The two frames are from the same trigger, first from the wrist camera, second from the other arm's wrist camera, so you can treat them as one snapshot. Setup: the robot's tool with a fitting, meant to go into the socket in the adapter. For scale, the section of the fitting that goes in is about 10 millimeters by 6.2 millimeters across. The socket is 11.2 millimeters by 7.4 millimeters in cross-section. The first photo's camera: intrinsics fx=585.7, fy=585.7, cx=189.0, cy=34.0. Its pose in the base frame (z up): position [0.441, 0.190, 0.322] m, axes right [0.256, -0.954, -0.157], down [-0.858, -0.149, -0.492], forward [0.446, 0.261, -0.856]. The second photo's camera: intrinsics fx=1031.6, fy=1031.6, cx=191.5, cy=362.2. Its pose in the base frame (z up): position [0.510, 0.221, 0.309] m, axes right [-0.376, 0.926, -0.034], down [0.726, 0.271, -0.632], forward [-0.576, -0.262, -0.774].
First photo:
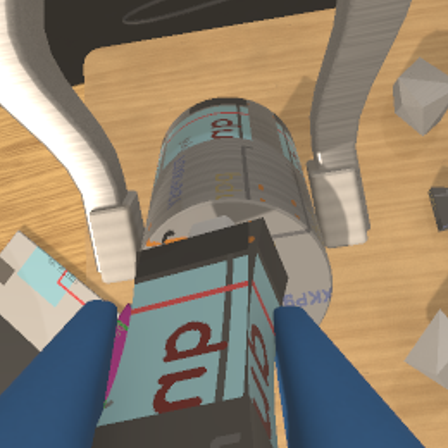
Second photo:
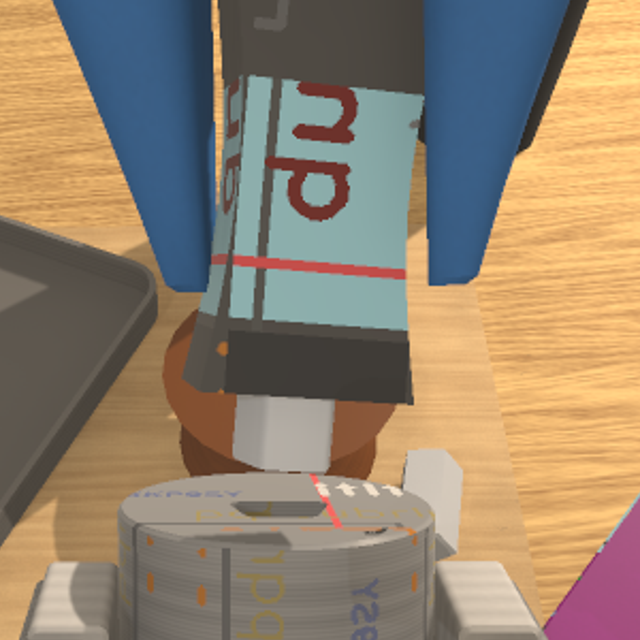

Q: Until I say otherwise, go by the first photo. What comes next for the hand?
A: Tilt the fitting's tail end 5° right, pivoting on its tip. Turn it 10° clockwise, as seen from its tail end. Shift the fitting 2.1 mm right and 13.4 mm to the far side. Then guide it straight in.
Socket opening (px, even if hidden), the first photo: (228, 274)
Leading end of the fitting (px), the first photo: (215, 234)
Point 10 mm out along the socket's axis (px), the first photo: (229, 315)
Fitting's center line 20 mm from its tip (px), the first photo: (202, 328)
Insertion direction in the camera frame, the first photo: [0.04, -0.26, 0.96]
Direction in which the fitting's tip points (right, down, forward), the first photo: [0.13, -0.28, 0.95]
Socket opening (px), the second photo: (280, 509)
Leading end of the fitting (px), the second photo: (286, 465)
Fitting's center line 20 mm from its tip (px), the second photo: (305, 260)
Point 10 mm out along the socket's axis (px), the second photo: (280, 420)
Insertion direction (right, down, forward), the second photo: [0.01, 1.00, 0.10]
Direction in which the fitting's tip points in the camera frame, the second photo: [-0.08, 0.99, 0.09]
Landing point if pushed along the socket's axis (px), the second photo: (286, 541)
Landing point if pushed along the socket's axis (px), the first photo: (215, 209)
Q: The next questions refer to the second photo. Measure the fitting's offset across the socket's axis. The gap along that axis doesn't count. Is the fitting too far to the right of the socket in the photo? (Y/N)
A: Y
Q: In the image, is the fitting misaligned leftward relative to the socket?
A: No
